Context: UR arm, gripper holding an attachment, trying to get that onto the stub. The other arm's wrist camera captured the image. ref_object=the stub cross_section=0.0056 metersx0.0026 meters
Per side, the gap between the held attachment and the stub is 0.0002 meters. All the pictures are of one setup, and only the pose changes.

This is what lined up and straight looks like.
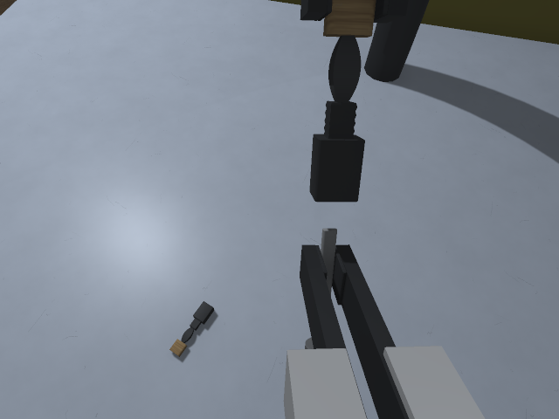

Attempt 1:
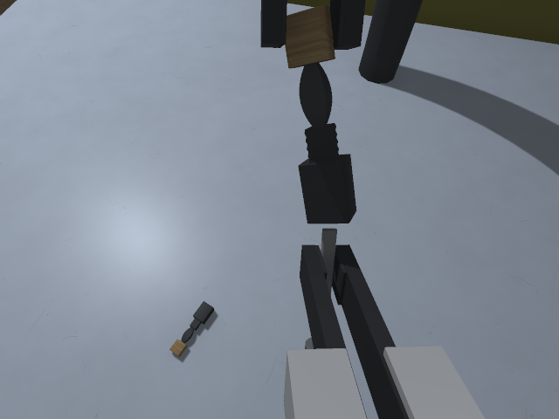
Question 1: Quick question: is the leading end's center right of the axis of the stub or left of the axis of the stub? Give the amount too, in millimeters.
0.5 mm right
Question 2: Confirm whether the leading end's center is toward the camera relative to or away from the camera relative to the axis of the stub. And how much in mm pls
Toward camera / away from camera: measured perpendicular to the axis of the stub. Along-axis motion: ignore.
3.0 mm toward
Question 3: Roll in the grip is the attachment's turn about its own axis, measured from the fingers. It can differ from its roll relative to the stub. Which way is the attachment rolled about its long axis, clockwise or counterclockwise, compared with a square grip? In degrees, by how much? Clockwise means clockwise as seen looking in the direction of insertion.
28 degrees clockwise
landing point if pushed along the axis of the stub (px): (330,232)

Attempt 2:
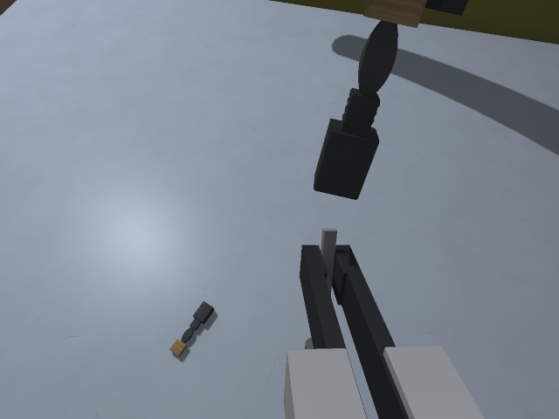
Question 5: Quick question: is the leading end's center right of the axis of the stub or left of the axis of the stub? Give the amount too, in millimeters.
0.6 mm right
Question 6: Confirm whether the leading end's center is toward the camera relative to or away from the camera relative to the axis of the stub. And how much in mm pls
2.4 mm toward
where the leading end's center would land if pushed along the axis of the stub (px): (331,232)

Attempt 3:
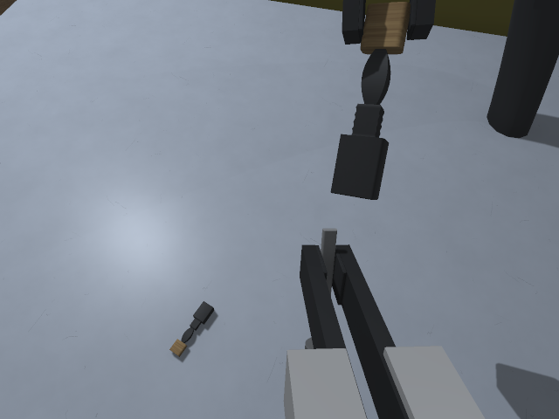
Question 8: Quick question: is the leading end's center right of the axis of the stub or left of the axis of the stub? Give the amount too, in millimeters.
7.8 mm right
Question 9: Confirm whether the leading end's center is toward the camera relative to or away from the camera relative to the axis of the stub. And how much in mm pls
4.8 mm away
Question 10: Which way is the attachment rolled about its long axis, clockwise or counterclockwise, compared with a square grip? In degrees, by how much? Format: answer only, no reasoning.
11 degrees clockwise
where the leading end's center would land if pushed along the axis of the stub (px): (351,226)

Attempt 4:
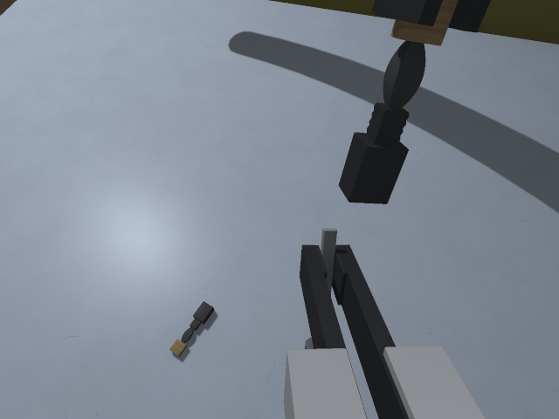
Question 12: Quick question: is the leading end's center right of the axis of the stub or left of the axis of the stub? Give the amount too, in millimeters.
10.5 mm right
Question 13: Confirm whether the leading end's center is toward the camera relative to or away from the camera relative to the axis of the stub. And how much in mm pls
5.3 mm away
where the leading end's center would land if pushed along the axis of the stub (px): (358,227)

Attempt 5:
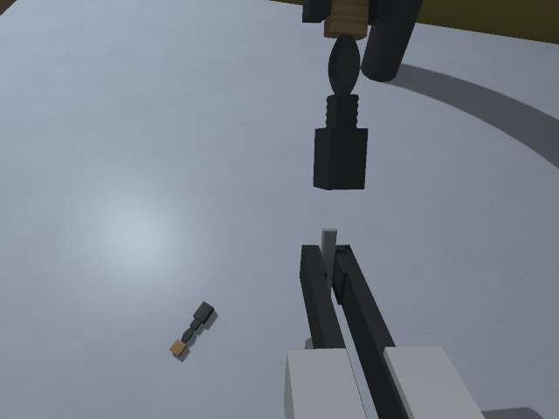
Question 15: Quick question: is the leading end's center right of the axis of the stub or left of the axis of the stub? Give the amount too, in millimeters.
1.6 mm right
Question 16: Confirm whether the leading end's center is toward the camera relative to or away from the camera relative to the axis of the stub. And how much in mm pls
4.1 mm away
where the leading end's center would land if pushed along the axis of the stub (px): (334,225)

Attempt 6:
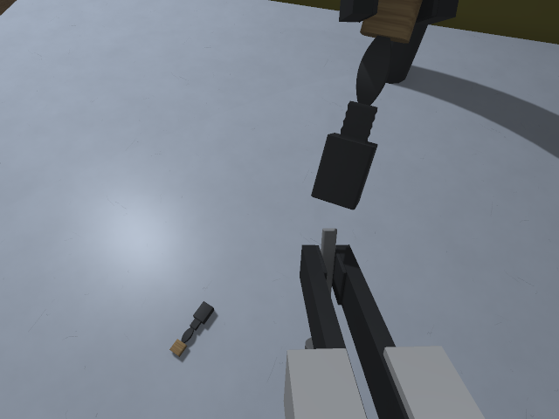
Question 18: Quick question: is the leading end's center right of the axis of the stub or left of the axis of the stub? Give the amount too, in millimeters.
1.0 mm right
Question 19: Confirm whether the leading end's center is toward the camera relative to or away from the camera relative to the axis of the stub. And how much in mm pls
4.4 mm toward
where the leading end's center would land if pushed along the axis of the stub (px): (332,234)
